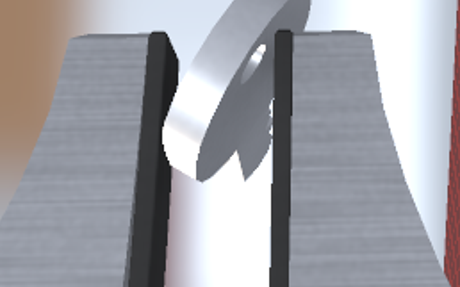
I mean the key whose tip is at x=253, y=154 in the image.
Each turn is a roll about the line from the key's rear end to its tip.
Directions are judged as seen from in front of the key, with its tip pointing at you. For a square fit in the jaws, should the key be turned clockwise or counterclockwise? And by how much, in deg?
30° clockwise
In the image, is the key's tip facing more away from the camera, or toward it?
away
